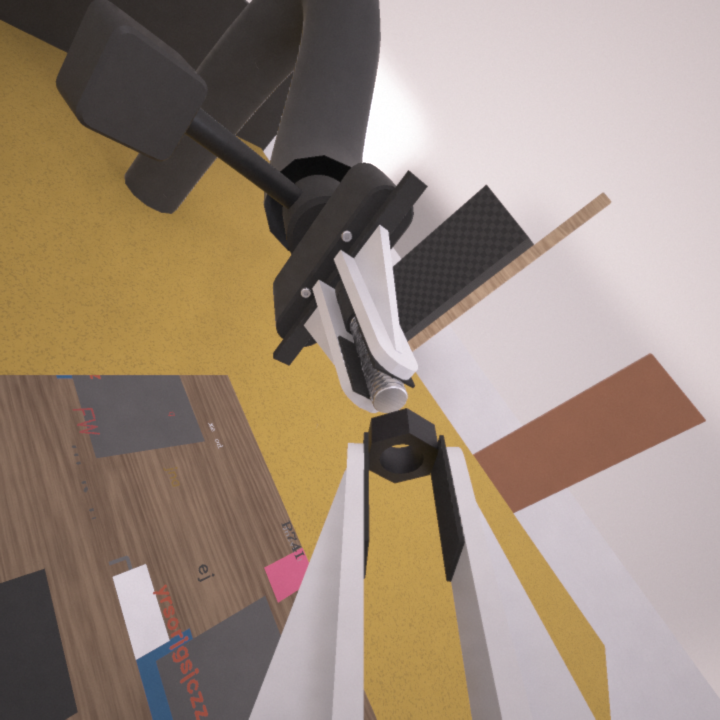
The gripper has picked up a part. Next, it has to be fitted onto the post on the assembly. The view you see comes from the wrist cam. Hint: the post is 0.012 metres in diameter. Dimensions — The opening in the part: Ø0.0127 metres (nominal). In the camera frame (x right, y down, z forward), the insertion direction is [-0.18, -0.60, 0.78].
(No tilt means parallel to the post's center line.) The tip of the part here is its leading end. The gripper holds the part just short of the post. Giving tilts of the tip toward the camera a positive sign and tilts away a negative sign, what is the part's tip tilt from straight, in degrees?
-4°
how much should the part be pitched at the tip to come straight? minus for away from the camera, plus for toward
+4°
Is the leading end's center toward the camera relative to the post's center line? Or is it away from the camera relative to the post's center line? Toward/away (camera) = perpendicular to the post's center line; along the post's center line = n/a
Away
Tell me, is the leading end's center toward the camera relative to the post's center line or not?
No
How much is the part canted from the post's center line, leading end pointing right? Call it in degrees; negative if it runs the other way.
10
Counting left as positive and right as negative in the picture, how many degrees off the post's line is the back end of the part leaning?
10°
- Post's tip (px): [390, 400]
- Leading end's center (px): [399, 433]
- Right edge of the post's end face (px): [407, 395]
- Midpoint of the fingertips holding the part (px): [400, 453]
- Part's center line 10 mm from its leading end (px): [401, 459]
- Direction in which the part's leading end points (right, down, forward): [0.01, -0.60, 0.80]
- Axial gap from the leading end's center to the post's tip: 1.15 cm
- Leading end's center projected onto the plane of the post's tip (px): [390, 407]
